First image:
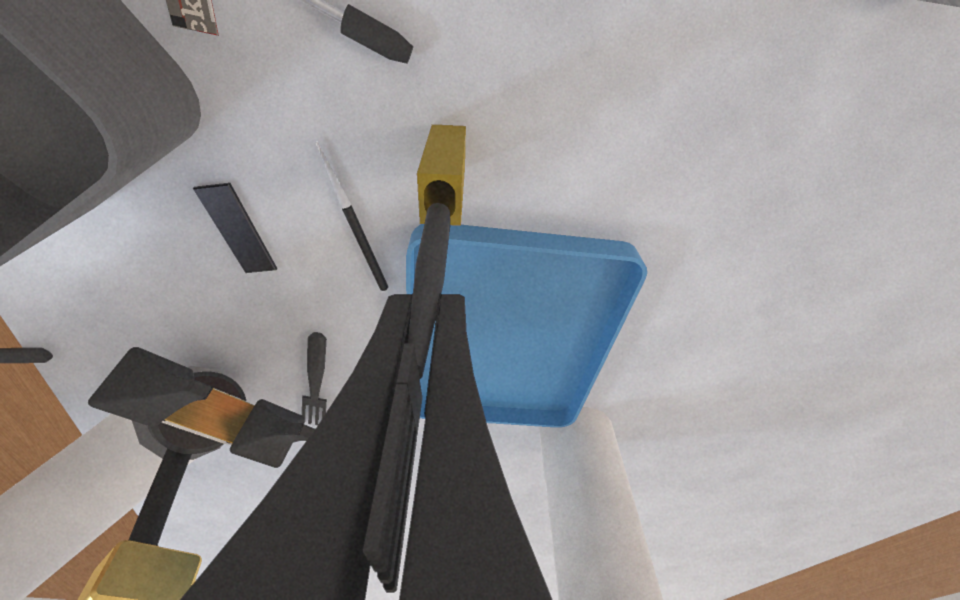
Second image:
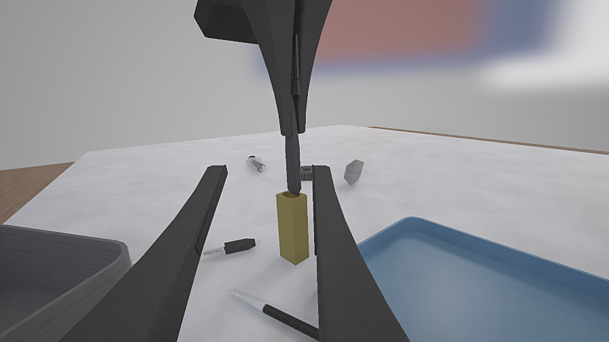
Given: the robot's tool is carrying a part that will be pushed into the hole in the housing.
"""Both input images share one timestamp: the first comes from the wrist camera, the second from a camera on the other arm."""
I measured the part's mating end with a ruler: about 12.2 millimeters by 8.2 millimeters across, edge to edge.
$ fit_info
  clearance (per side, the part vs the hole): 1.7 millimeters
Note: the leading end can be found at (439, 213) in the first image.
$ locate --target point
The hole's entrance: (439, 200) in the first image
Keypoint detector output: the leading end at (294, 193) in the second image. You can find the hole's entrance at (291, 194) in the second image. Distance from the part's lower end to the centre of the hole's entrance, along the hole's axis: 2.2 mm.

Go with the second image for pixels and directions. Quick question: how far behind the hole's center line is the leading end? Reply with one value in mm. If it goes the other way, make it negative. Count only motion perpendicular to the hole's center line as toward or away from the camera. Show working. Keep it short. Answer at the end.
The second image: leading end at (294, 193), hole at (291, 194)
The first image: leading end at (439, 213), hole at (439, 200)
Let g be the gap along the axis, d the offset away from the second image's camera, and s the offset to the right in the second image
s ≈ 2.6 mm
In the second image it looks 0.9 mm out along the axis: 0.93 g + 0.36 d = 0.9
In the first image it looks 4.5 mm out along the axis: 0.44 g - 0.77 d + 0.45 s = 4.5
Solving: g = 2.2 mm, d = -3.1 mm
So: -3.1
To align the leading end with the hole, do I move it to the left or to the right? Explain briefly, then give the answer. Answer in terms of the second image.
Leading end at (294, 193), hole at (291, 194)
Gap along the axis ≈ 2.2 mm
Pushed straight in, it lands at (294, 195)
Its miss has a component of 3.4 px to the right
Scale that way ≈ 1.27 px/mm
Offset = 3.4 / 1.27 = 2.7 mm
So: left
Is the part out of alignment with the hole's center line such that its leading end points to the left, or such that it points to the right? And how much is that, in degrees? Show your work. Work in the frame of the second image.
Leading end at (294, 193)
30 mm back along its center line: (292, 155)
If it were straight, that would be at (292, 155)
The difference has a component of 0.0 px to the right
At about 1.33 px/mm, that's 0.0 / 1.33 = 0.0 mm
Its rear end leans asin(0.0 / 30) = 0° that way
So: 0°
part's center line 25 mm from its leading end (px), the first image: (433, 250)
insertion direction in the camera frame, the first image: [0.00, -0.65, 0.76]
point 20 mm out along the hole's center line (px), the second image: (290, 170)
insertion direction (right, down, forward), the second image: [0.04, 0.96, 0.27]
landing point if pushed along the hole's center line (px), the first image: (440, 210)
